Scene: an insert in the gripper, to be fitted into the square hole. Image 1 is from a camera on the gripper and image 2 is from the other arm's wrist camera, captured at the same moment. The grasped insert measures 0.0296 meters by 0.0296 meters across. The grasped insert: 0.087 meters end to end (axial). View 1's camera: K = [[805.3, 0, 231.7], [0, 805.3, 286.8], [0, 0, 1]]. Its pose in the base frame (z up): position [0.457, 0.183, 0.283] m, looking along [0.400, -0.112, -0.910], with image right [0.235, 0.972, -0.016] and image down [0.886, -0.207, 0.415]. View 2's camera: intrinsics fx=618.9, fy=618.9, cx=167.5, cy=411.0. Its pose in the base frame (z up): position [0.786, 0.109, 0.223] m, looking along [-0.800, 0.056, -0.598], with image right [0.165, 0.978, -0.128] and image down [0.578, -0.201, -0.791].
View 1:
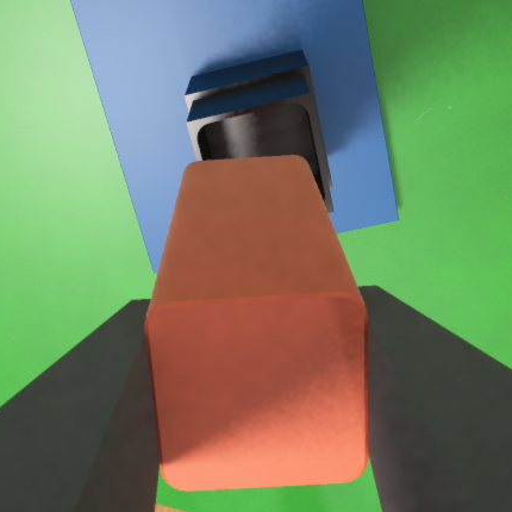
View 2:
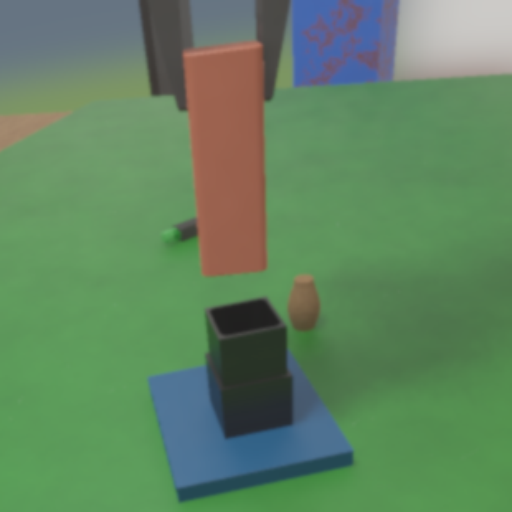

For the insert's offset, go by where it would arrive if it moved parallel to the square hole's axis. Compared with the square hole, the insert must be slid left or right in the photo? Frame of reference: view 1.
Right
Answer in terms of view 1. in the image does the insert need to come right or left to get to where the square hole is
right
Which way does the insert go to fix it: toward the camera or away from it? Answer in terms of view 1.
Toward the camera, 3.5 mm.
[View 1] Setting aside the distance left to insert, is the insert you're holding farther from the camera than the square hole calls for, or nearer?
Farther
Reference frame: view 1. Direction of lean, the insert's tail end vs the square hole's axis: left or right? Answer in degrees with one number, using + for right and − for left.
1
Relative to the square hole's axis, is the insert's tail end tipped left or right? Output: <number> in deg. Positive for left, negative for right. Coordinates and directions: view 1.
-1
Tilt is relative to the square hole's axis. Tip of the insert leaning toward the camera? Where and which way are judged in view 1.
No
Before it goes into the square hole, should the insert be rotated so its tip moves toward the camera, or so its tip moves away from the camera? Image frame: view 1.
It should be rotated so its tip moves toward the camera.
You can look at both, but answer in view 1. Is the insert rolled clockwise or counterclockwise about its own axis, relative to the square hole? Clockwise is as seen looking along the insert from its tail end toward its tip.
clockwise
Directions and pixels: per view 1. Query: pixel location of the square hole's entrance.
(261, 168)
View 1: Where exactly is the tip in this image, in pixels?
(248, 218)
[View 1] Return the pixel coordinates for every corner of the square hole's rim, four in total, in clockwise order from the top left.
(193, 126), (305, 100), (327, 207), (220, 231)
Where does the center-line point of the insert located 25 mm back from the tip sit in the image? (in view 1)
(250, 252)
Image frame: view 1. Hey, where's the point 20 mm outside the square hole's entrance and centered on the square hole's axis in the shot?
(263, 190)
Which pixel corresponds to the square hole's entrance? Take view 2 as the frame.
(243, 316)
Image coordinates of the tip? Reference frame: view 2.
(232, 262)
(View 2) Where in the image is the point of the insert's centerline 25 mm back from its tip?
(229, 208)
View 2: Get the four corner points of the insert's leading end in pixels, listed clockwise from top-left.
(201, 255), (260, 249), (267, 271), (203, 277)
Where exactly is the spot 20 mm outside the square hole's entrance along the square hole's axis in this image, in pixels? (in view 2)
(241, 279)
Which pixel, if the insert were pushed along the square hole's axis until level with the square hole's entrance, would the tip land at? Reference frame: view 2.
(236, 320)
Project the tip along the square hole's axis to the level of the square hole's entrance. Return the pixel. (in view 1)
(248, 180)
